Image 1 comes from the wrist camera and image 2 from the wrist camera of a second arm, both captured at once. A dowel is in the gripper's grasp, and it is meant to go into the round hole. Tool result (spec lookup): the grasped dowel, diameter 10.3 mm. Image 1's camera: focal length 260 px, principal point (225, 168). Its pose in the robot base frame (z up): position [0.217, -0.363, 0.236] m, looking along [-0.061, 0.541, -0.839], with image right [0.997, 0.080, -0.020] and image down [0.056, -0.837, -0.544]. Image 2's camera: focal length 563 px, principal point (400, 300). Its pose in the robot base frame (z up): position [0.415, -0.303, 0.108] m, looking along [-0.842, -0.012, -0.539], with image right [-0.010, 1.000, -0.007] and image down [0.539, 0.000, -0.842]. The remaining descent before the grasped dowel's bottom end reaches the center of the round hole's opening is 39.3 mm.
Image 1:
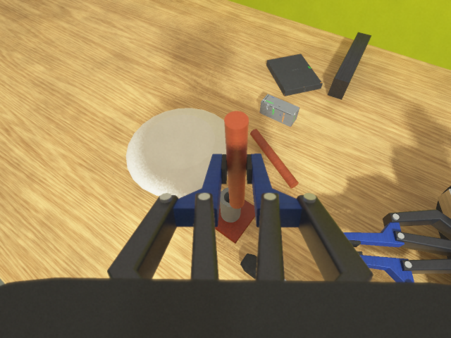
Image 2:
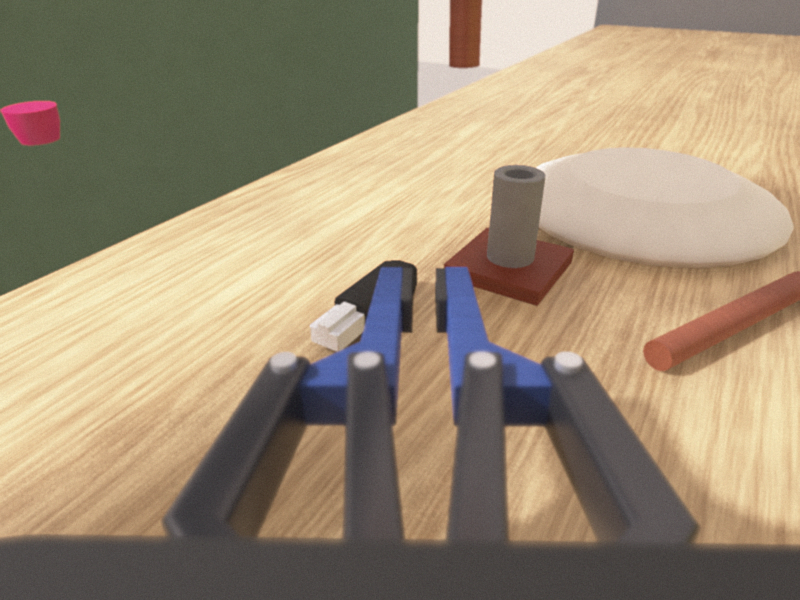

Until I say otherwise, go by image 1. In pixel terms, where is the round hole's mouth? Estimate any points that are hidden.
(230, 196)

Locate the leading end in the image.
(236, 202)

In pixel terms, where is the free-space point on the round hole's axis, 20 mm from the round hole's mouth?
(230, 185)

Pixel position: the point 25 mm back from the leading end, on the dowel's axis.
(236, 185)

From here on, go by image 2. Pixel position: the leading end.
(464, 65)

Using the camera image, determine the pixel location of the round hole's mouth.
(519, 172)

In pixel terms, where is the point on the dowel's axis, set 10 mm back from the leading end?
(465, 32)

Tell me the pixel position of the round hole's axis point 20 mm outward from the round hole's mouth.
(525, 119)

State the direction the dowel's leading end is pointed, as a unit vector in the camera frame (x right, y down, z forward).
[0.03, 0.85, 0.52]

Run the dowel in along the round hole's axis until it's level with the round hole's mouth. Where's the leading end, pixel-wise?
(458, 178)

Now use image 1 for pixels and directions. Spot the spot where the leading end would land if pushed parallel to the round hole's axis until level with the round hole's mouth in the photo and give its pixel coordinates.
(236, 223)

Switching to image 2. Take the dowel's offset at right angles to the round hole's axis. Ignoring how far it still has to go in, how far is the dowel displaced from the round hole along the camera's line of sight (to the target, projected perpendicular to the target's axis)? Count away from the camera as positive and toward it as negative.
-10 mm

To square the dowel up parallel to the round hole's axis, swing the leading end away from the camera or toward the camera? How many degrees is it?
away, 0.7 deg

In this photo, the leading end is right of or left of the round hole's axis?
left

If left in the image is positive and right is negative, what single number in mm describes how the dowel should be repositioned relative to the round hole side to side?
-22 mm
